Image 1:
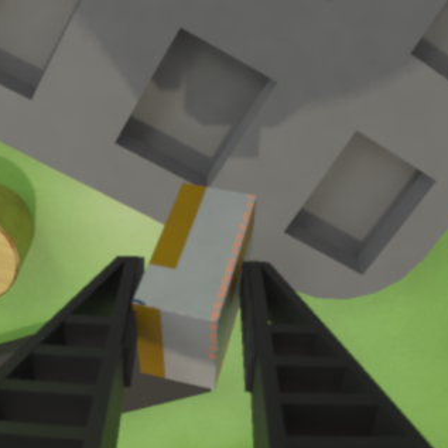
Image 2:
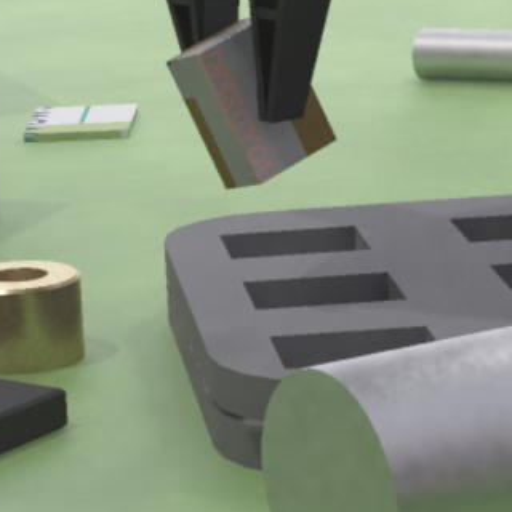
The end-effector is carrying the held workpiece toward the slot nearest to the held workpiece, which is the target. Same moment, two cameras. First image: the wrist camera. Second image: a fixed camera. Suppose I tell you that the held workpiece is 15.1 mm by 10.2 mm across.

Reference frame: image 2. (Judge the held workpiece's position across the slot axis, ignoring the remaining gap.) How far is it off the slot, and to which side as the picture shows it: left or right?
5.4 mm to the left
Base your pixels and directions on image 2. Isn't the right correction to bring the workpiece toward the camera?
No
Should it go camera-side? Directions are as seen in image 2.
No.
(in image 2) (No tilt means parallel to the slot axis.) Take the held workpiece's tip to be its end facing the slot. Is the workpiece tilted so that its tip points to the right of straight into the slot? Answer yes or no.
yes
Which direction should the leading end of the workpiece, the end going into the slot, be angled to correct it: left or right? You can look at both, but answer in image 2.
left
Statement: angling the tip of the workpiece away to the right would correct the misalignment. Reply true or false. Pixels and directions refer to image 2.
false
